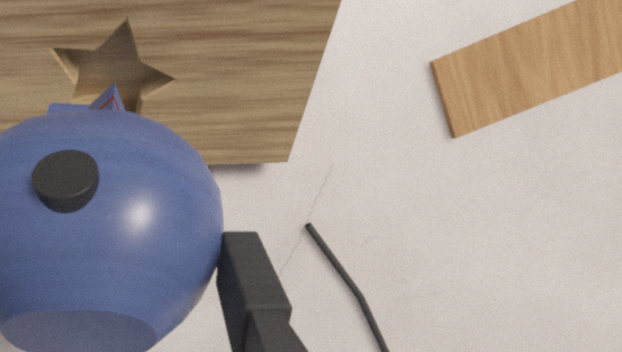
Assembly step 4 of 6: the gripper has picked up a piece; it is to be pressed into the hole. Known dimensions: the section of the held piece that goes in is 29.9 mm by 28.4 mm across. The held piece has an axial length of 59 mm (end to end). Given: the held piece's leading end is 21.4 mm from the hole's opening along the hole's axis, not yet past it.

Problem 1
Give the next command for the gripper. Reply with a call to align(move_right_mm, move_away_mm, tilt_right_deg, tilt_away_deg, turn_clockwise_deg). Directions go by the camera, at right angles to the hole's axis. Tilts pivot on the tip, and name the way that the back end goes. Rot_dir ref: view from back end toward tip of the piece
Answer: align(1.0, -0.1, 0, 0, 0)
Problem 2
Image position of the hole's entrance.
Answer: [111, 82]
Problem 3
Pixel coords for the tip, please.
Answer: [103, 127]
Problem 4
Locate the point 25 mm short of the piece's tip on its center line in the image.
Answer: [95, 196]
